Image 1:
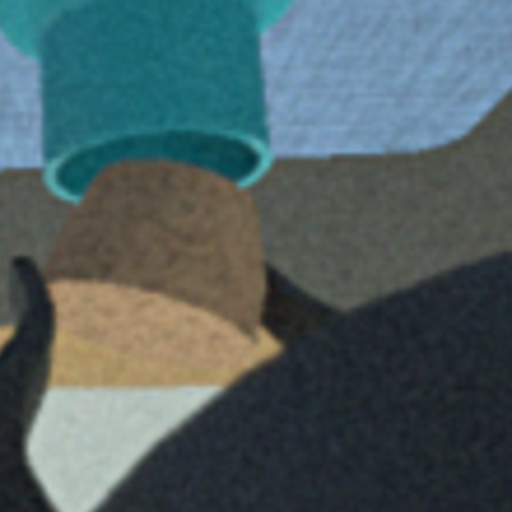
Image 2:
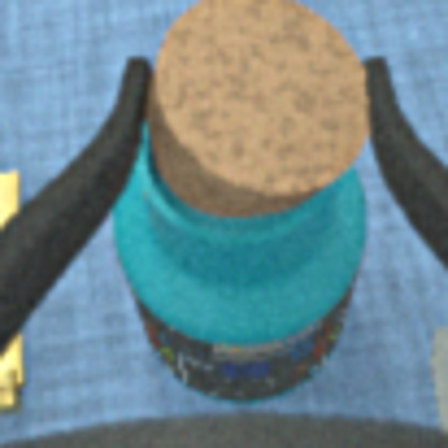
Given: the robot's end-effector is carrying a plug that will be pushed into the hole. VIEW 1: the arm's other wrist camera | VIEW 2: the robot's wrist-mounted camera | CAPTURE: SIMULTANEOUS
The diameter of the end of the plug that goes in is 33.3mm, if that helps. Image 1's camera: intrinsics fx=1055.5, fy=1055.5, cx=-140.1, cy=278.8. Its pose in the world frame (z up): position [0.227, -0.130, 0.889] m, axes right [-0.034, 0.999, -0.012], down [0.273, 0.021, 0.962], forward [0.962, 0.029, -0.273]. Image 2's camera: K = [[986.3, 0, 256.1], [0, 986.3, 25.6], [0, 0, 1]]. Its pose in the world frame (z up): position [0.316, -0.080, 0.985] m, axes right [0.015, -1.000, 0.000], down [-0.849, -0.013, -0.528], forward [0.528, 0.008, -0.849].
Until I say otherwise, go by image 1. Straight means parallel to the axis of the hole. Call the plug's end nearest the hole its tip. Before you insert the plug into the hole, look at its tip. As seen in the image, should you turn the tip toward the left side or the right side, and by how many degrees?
The left side, 17 degrees
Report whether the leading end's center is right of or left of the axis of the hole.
Right
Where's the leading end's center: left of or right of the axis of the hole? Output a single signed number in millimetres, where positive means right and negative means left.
2.9
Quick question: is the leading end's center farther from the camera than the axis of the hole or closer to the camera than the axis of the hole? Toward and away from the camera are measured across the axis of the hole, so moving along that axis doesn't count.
Closer
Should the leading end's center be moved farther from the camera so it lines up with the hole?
Yes
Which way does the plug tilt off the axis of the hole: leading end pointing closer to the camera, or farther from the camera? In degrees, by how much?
5° farther
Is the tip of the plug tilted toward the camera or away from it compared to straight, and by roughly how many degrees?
Away from the camera, 5°
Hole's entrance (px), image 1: (154, 171)
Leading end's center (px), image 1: (175, 197)
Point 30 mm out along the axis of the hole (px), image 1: (166, 345)
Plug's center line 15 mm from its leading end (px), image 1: (152, 281)
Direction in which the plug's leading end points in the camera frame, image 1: [0.32, -0.91, 0.26]
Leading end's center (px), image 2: (225, 146)
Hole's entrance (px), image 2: (238, 145)
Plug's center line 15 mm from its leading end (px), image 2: (251, 109)
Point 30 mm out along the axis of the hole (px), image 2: (235, 62)
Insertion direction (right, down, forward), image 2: [0.00, 0.53, 0.85]
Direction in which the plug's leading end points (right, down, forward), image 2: [-0.31, 0.51, 0.81]
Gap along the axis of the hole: 5.9 mm
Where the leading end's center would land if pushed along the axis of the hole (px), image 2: (226, 160)
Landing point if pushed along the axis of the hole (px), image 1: (172, 164)
